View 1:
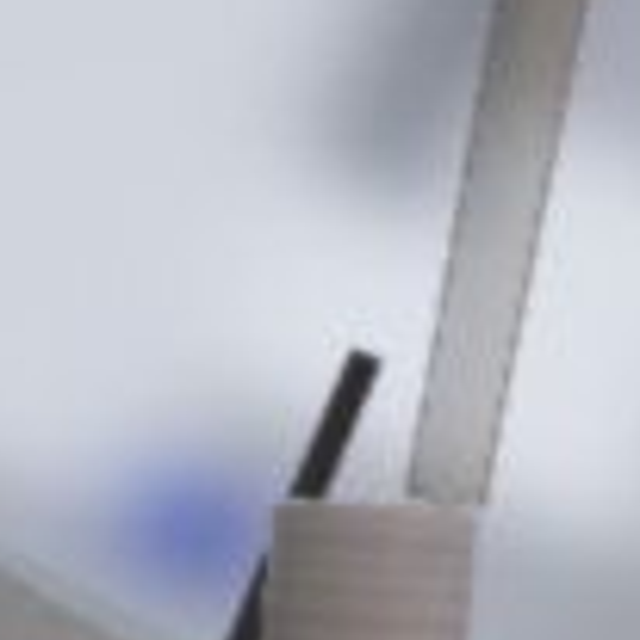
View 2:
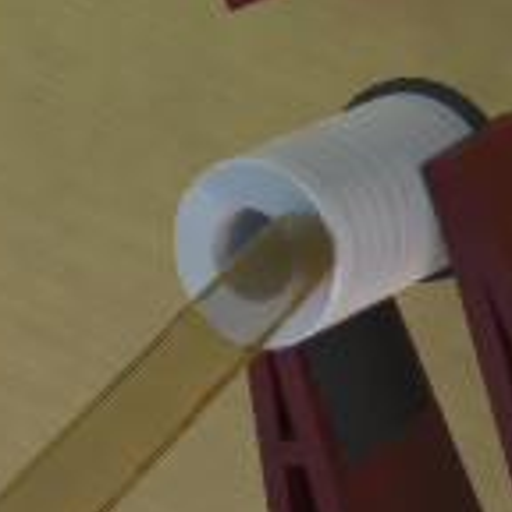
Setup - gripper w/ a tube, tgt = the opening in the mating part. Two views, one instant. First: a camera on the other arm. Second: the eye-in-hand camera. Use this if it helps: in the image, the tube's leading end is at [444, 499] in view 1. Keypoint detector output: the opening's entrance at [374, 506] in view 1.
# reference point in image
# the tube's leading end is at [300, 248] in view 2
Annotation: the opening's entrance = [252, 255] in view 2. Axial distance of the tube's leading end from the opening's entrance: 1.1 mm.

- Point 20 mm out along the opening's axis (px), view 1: [388, 300]
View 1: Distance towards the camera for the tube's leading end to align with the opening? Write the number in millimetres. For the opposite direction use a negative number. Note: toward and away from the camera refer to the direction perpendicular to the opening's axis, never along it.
-0.1
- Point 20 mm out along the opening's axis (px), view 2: [137, 308]
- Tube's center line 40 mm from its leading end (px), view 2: [121, 433]
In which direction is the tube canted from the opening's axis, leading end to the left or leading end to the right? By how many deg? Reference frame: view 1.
Left, 6°
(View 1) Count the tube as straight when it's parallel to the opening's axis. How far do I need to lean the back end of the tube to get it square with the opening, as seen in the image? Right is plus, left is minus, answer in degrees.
-6°
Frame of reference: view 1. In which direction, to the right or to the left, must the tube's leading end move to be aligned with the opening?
Left
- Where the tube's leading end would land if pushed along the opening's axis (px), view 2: [306, 245]
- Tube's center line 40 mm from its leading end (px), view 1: [528, 60]
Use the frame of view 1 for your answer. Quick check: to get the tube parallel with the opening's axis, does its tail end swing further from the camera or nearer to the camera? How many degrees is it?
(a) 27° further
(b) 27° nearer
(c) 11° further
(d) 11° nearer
c
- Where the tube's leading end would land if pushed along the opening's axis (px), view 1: [443, 510]
